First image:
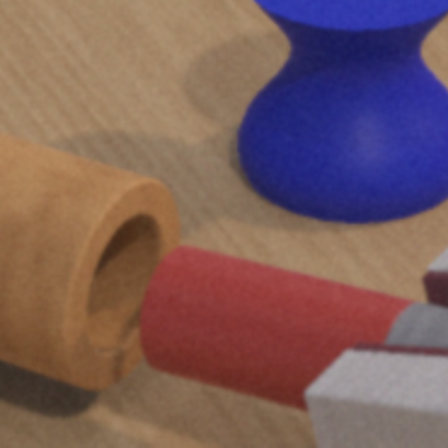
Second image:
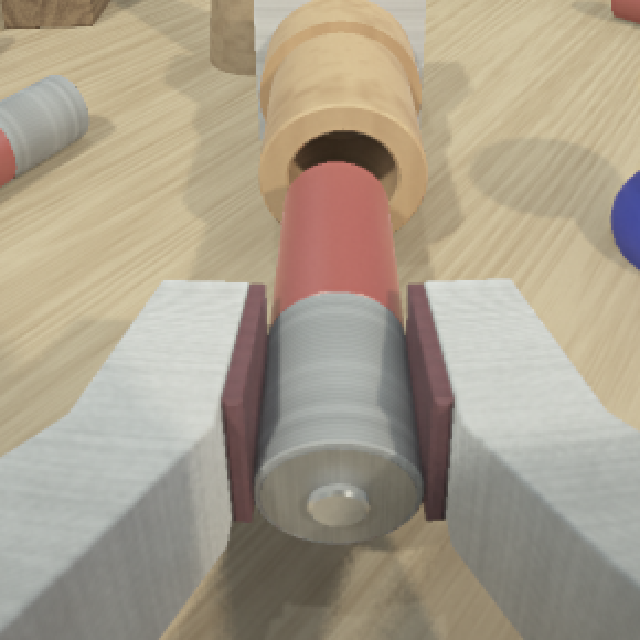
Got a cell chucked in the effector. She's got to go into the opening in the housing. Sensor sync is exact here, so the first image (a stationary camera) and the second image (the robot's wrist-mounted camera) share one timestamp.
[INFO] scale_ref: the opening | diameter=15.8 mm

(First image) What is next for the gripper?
Swing the cell's rear end 3.1° toward the bottom of the picture and 2.9° further from the camera, pivoting on its tip. Move the cell 1 mm toward the top of the picture and 1 mm further from the camera. Then push it straight in.
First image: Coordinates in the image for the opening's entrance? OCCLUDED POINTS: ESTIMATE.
[126, 285]
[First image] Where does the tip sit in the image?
[171, 307]
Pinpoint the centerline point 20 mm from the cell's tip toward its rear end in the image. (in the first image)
[328, 348]
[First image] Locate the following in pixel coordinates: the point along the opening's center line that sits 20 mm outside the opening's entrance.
[280, 335]
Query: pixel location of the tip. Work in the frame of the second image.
[336, 207]
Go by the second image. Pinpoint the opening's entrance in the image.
[343, 180]
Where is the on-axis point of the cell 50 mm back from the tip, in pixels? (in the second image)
[338, 499]
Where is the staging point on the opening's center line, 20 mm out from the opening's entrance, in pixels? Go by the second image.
[346, 266]
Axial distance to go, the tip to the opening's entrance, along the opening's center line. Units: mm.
7 mm
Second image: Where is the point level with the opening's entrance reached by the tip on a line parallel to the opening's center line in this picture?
[335, 181]
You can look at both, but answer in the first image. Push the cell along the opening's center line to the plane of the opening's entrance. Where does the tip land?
[120, 291]
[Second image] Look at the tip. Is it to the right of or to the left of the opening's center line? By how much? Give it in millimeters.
left, 1 mm
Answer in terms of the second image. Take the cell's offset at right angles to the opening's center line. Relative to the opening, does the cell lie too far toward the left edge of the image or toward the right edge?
It lies too far toward the left edge.
